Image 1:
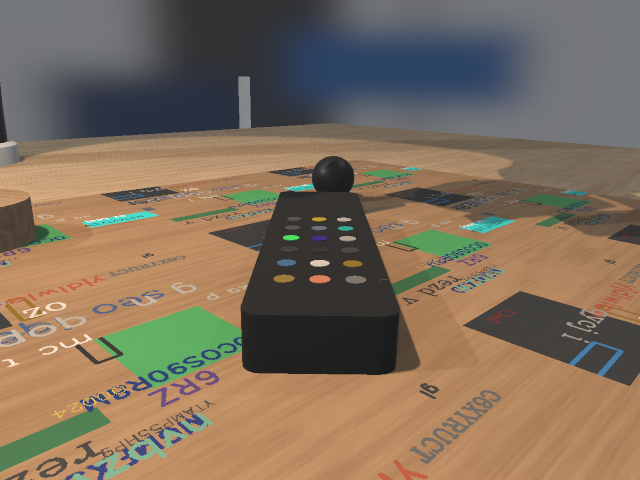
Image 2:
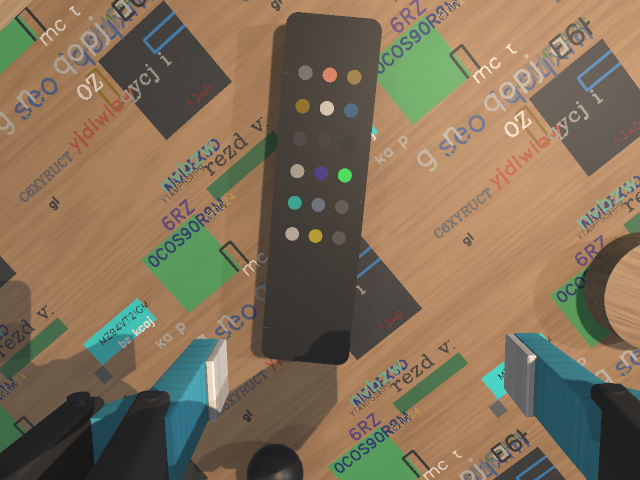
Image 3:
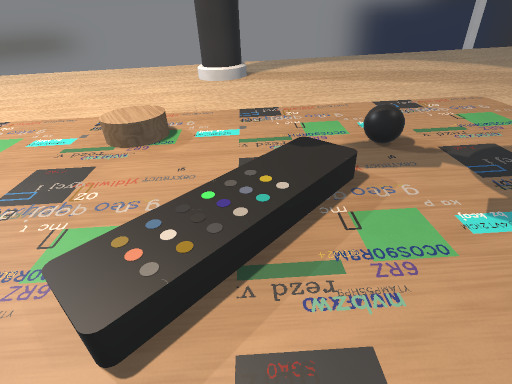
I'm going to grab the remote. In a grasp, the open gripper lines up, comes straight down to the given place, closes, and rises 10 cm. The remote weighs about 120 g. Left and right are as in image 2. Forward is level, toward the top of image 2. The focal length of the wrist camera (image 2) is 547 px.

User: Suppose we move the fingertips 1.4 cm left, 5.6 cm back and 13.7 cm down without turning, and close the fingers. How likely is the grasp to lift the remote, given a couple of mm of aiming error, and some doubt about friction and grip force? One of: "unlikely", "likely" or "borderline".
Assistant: unlikely

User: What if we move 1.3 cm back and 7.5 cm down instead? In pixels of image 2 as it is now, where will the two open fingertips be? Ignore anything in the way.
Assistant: (259, 328) and (446, 325)

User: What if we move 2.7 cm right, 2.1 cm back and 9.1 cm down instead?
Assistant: (322, 333) and (497, 330)

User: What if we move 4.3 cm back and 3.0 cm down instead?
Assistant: (245, 447) and (470, 444)

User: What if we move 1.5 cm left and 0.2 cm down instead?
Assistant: (177, 362) and (449, 358)

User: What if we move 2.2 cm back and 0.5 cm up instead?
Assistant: (226, 445) and (505, 441)

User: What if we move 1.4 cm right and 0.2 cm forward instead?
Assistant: (276, 359) and (554, 354)

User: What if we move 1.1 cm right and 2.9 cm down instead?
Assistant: (275, 335) and (510, 331)
